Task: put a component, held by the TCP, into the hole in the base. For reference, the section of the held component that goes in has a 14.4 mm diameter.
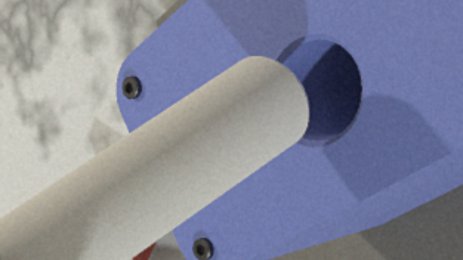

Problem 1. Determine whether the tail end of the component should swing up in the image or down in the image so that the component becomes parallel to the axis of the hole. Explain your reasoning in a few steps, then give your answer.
Tip at (272,99)
30 mm back along its center line: (123,200)
If it were straight, that would be at (121,127)
The difference has a component of 73.0 px down in the image
At about 7.5 px/mm, that's 73.0 / 7.5 = 9.7 mm
Its tail end leans asin(9.7 / 30) = 19° that way, so its tip points up in the image
Answer: up
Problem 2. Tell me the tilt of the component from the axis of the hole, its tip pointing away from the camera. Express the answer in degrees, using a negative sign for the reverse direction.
-8
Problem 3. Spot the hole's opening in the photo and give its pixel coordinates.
(313,91)
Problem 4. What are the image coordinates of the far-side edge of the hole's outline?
(272,99)
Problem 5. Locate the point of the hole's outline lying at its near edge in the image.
(358,83)
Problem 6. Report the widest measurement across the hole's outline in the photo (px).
102 px
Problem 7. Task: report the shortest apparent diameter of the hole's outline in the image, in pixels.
85 px
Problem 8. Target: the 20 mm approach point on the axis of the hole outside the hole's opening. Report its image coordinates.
(223,108)
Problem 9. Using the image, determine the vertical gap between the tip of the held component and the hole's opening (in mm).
9.5 mm
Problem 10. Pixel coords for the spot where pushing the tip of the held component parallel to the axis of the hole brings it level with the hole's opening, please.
(313,91)
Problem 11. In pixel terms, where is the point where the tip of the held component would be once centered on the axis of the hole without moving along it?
(272,99)
